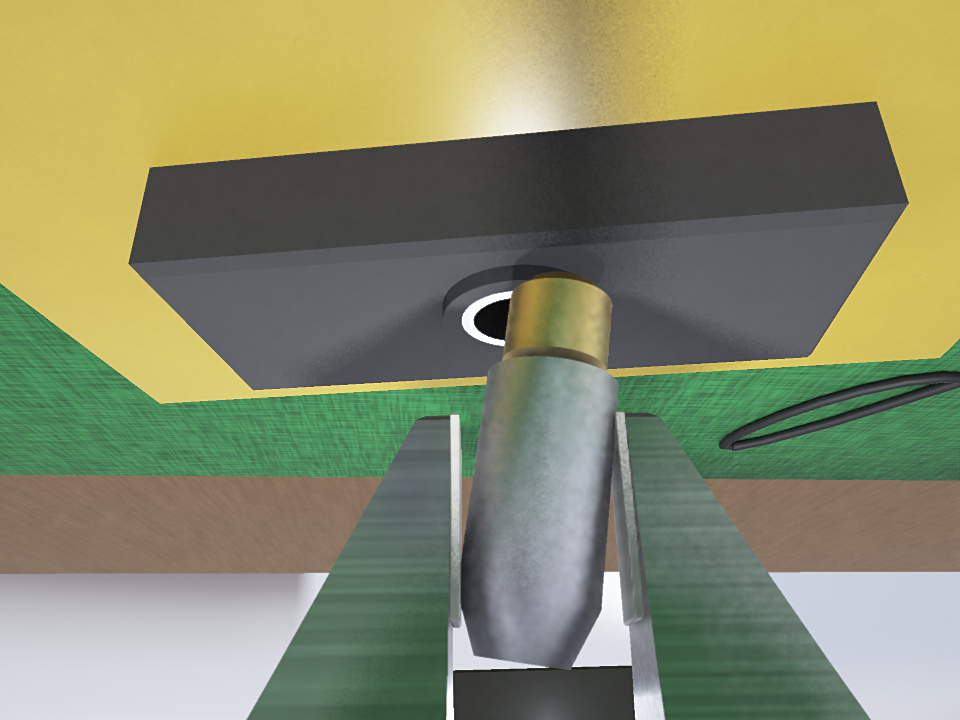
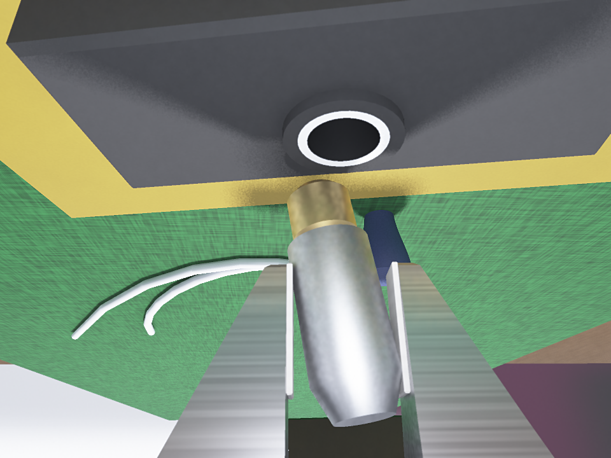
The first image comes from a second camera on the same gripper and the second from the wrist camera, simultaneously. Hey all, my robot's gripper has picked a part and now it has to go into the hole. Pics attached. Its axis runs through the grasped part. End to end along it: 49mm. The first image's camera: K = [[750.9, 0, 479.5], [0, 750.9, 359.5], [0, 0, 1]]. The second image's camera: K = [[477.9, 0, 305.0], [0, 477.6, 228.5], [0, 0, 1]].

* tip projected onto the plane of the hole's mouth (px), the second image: (316, 180)
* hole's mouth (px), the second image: (343, 141)
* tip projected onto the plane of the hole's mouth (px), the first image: (561, 269)
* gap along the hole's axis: 3.2 mm
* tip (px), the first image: (562, 288)
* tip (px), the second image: (316, 192)

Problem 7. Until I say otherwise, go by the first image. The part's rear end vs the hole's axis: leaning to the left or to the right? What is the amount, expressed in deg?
9° left

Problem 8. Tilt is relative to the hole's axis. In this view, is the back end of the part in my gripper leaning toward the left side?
Yes
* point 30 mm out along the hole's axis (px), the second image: (351, 281)
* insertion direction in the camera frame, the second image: [-0.01, -0.90, 0.43]
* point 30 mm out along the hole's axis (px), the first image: (526, 504)
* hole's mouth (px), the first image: (519, 320)

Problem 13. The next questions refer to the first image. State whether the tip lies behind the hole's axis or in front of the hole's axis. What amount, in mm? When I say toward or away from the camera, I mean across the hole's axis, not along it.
14.5 mm in front

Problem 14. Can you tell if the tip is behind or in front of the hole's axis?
in front
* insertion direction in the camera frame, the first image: [-0.01, -0.90, 0.43]

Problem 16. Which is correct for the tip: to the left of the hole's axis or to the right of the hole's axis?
right

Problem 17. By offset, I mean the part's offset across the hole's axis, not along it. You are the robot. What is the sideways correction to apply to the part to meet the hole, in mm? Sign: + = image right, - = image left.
-6.7 mm
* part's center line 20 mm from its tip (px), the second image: (333, 271)

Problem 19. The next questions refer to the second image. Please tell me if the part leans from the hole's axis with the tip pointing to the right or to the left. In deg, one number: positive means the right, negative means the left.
-9

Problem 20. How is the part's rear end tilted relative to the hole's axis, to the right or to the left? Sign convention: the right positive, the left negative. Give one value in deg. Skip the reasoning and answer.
9

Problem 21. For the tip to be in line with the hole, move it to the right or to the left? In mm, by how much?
6.2 mm right

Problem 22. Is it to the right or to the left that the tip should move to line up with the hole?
right
